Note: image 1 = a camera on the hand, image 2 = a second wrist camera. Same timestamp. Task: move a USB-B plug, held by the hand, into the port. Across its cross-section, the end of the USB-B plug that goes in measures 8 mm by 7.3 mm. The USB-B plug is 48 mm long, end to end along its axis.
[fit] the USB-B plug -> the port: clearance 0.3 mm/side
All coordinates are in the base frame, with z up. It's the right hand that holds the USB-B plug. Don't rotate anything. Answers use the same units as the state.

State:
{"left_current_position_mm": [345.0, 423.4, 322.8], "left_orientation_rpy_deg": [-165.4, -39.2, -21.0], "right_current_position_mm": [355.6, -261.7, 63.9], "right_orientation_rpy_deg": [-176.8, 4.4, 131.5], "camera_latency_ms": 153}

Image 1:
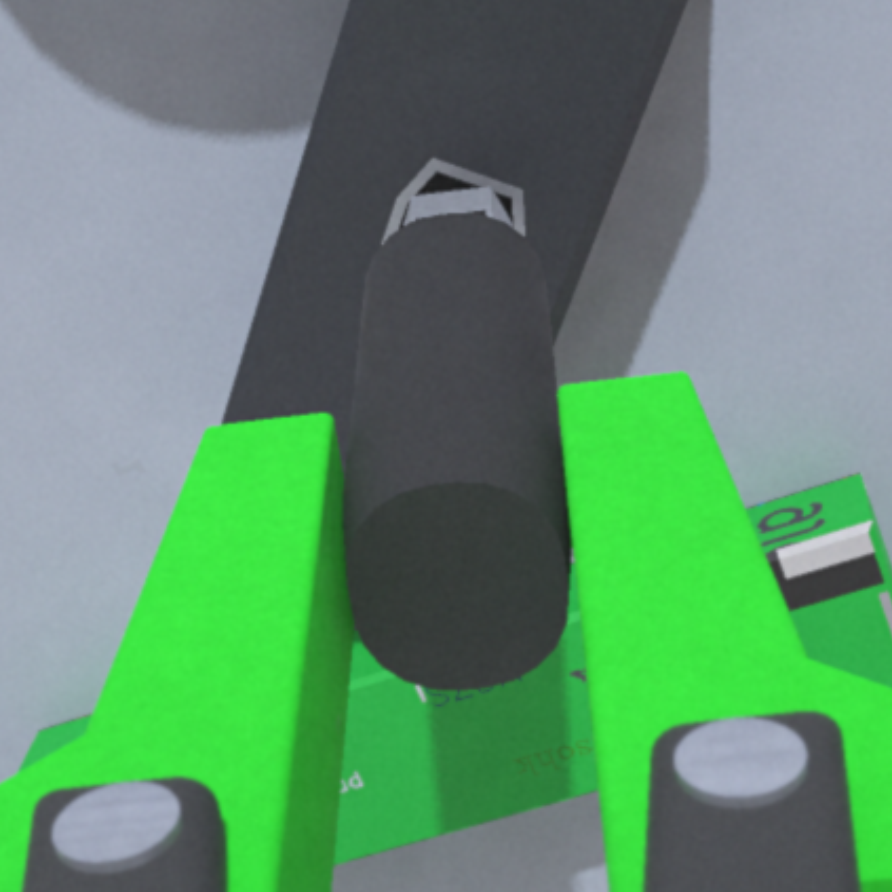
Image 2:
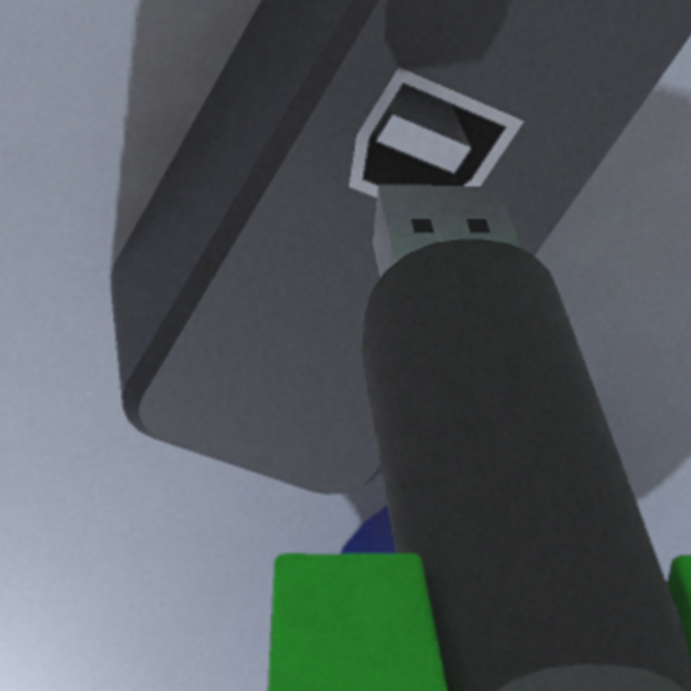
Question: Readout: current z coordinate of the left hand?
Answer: 322.8 mm
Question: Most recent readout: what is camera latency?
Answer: 153 ms
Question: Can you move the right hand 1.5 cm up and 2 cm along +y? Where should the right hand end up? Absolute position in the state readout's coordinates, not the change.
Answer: [355.6, -241.7, 78.9]
